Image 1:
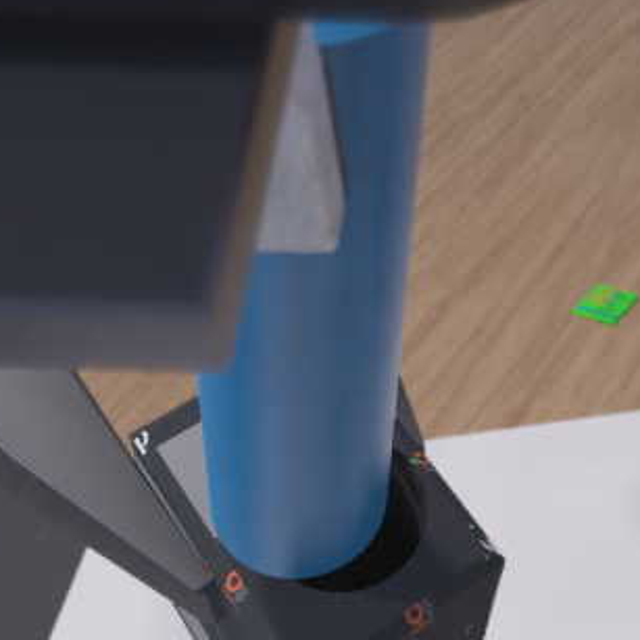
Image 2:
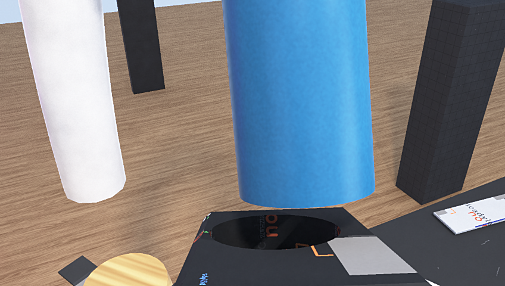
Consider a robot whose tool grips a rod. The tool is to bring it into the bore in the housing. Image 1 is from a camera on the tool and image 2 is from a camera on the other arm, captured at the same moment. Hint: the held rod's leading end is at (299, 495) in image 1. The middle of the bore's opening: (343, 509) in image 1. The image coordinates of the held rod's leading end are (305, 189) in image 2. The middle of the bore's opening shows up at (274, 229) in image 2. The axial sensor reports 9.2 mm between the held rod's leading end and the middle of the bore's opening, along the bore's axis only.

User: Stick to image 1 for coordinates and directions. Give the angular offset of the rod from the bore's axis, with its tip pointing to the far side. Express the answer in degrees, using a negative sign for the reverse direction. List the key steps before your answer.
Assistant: If it were straight, the rod would be seen about 24° from end-on
It's seen about 29° from end-on
Its rear end leans 29 - 24 = 5° to the far side, so its tip points to the near side
=> -5
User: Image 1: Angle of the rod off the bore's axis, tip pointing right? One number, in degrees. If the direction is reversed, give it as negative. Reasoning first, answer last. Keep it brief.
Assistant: Tip at (299, 495)
50 mm back along its center line: (299, 313)
If it were straight, that would be at (293, 337)
The difference has a component of 5.2 px right
At about 7.48 px/mm, that's 5.2 / 7.48 = 0.7 mm
Its rear end leans asin(0.7 / 50) = 1° that way, so its tip points left
=> -1
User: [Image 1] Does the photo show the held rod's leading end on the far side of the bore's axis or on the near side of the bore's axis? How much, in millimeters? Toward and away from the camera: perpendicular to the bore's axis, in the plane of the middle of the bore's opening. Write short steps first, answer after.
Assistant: Image 1: tip at (299, 495), bore at (343, 509)
Image 2: tip at (305, 189), bore at (274, 229)
Let g be the gap along the axis, d the offset away from image 1's camera, and s the offset to the right in image 1
s ≈ -7.3 mm
In image 1 it looks 2.3 mm out along the axis: 0.4 g + 0.92 d + 0.04 s = 2.3
In image 2 it looks 8.2 mm out along the axis: 0.97 g - 0.23 d + 0.12 s = 8.2
Solving: g = 9.1 mm, d = -1.1 mm
=> Near side, 1.1 mm
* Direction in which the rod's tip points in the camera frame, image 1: [-0.13, 0.70, 0.70]
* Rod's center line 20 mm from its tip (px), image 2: (299, 96)
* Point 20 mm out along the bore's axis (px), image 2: (271, 139)
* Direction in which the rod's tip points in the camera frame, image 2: [0.08, 0.99, 0.11]
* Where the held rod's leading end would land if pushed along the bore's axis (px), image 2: (306, 231)
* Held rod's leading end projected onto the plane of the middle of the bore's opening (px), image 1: (300, 518)
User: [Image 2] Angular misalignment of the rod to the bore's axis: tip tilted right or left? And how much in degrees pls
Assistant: Right, 3°
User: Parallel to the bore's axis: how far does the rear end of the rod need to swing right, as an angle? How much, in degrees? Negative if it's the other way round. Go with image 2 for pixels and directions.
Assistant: +3
